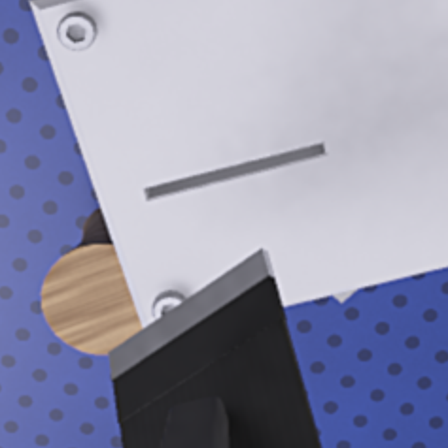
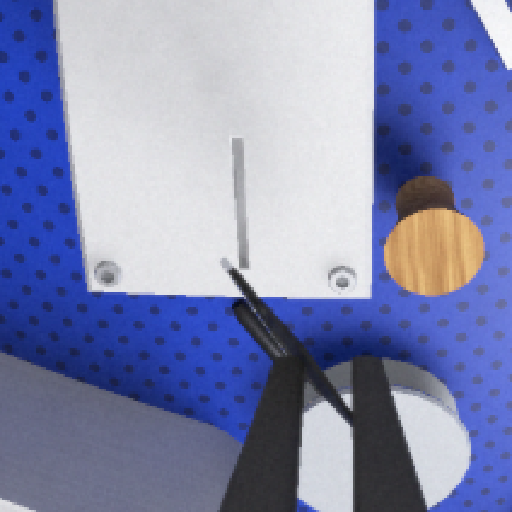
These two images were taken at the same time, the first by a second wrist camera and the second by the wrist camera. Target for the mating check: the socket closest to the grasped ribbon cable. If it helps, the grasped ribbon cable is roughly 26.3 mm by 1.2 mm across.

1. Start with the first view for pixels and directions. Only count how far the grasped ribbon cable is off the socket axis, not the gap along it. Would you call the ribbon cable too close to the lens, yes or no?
No
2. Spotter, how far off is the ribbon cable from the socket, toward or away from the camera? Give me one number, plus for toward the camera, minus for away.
-7.9 mm
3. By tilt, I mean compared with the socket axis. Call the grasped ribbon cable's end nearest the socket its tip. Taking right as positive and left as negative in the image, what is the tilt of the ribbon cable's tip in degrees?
-13°
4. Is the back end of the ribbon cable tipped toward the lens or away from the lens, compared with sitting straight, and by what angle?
Away from the lens, 25°
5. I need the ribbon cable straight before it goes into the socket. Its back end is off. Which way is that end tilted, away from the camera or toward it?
Away from the camera.
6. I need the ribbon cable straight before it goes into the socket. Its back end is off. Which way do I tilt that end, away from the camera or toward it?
Toward the camera.
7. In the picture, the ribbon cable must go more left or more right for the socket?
More right
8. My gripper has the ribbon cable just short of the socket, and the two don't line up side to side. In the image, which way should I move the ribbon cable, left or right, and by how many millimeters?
Right, 5.8 mm
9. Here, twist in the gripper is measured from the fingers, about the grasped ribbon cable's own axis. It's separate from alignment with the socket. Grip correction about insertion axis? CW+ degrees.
+28°
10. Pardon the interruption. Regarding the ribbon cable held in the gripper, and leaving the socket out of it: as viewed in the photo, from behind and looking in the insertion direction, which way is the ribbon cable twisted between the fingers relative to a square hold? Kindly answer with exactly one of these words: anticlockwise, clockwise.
anticlockwise
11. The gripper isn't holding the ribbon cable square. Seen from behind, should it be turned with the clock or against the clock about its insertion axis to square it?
It should be turned with the clock.
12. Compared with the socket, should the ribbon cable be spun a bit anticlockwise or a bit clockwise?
clockwise
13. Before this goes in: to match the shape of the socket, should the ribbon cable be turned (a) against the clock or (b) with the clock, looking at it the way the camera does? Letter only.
b
